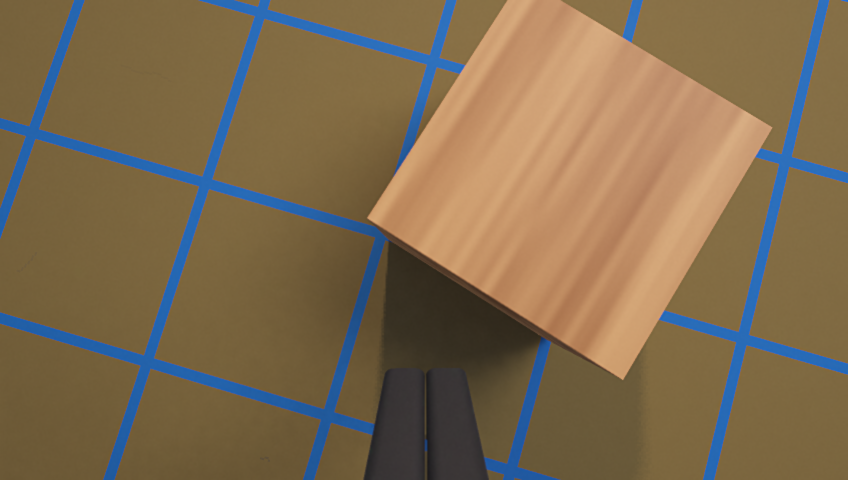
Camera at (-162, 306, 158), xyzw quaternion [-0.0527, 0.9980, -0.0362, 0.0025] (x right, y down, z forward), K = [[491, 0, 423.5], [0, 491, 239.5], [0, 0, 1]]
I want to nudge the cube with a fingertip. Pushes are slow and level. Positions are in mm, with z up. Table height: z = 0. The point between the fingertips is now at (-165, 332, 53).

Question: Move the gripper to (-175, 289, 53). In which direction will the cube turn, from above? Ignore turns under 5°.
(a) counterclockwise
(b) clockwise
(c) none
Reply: b
